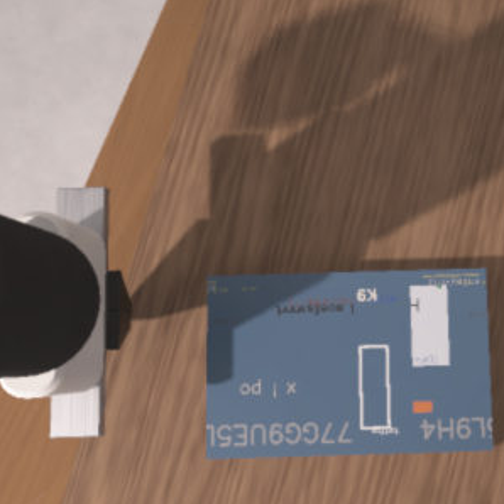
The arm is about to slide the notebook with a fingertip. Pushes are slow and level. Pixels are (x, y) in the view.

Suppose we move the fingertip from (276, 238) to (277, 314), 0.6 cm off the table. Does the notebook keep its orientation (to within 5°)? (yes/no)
no
